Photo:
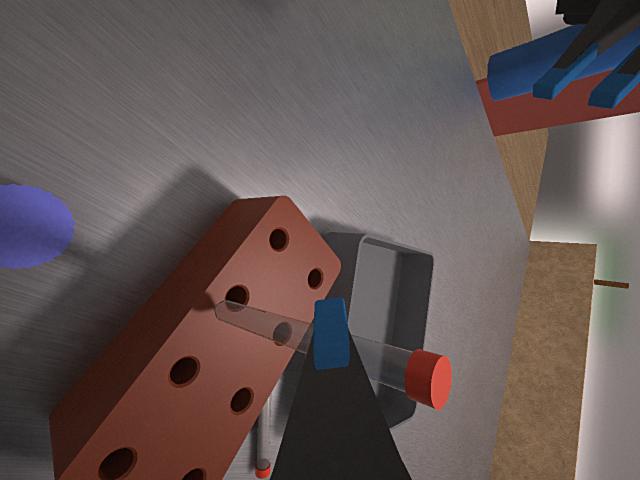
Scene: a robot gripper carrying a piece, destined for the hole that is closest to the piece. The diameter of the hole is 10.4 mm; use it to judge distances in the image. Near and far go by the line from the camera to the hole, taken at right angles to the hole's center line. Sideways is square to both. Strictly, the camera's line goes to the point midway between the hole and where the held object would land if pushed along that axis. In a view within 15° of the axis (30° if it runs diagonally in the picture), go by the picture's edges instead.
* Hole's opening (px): (237,298)
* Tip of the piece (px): (216,307)
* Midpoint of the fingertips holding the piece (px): (335,344)
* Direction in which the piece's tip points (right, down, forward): [-0.71, 0.02, 0.70]
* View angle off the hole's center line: 32°
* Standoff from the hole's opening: 1 mm
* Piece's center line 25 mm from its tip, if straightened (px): (247,323)
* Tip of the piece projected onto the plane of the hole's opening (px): (215,307)
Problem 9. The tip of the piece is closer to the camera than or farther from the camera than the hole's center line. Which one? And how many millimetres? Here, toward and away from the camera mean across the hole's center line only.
8 mm closer
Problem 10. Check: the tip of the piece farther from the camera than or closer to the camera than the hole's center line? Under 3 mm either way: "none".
Closer
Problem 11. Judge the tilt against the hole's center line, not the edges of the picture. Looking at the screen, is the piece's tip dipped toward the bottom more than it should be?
Yes
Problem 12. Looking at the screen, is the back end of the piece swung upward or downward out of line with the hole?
upward
